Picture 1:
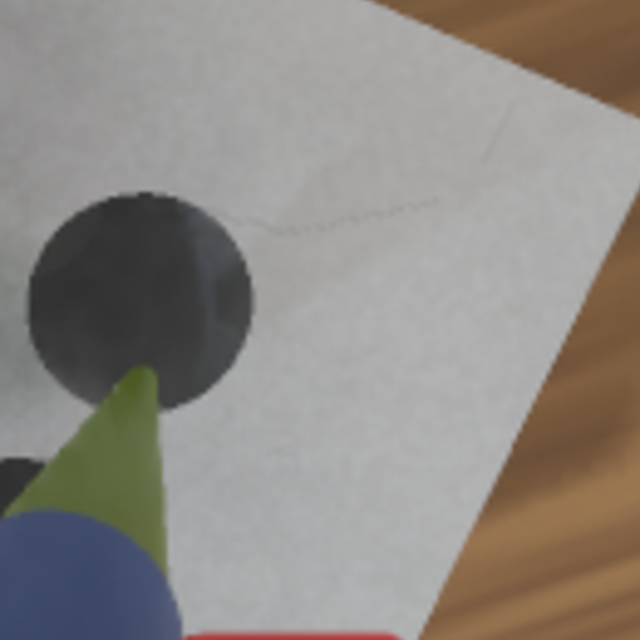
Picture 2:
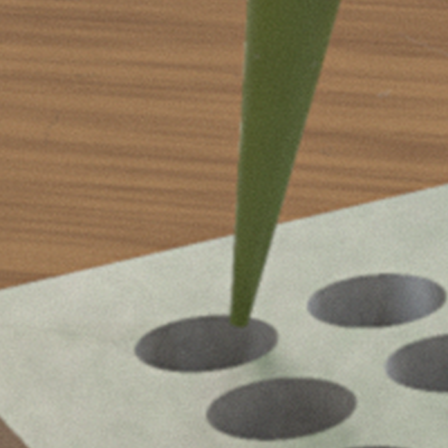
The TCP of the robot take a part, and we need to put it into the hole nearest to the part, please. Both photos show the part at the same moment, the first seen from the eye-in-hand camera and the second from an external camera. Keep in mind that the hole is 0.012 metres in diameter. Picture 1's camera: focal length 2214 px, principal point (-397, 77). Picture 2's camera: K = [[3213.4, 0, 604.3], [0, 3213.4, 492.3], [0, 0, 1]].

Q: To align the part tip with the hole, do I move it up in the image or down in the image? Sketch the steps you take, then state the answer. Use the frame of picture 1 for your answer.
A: Tip at (141, 380), hole at (139, 304)
Gap along the axis ≈ 0.4 mm
Pushed straight in, it lands at (139, 378)
Its miss has a component of 74.3 px down in the image
Scale that way ≈ 18.47 px/mm
Offset = 74.3 / 18.47 = 4.0 mm
Answer: Up
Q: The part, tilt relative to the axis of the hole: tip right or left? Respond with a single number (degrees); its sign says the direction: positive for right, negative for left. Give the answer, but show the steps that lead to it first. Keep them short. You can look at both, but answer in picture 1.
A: Tip at (141, 380)
30 mm back along its center line: (78, 565)
If it were straight, that would be at (318, 565)
The difference has a component of 230.4 px left
At about 25.08 px/mm, that's 230.4 / 25.08 = 9.2 mm
Its tail end leans asin(9.2 / 30) = 18° that way, so its tip points right
Answer: 18
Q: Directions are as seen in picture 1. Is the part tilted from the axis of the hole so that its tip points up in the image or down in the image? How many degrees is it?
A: Up, 1°
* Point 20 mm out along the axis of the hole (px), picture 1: (245, 399)
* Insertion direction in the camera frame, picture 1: [0.01, -0.11, 0.99]
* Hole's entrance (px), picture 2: (206, 343)
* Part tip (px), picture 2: (238, 322)
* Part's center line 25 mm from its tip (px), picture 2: (282, 65)
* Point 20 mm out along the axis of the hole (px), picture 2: (180, 115)
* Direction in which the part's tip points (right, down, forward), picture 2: [-0.20, 0.79, 0.58]
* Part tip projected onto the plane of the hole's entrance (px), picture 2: (239, 326)
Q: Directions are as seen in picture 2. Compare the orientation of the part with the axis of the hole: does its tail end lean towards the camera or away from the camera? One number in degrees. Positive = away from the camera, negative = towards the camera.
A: -12
